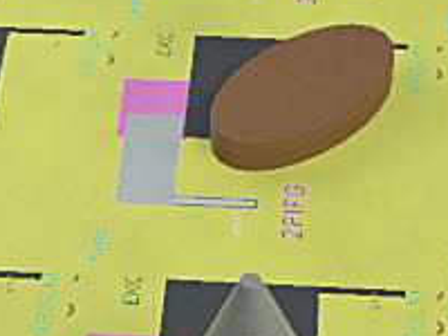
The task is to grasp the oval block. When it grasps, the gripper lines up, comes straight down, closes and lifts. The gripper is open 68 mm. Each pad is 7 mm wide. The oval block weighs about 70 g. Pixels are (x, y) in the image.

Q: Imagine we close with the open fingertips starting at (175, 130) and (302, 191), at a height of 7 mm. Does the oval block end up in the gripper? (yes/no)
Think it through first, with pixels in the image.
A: Way in: clear.
The fingers overlap it by 11 mm from their tips.
They meet a corner or a slope.
That's too steep for friction to hold.
Answer: no
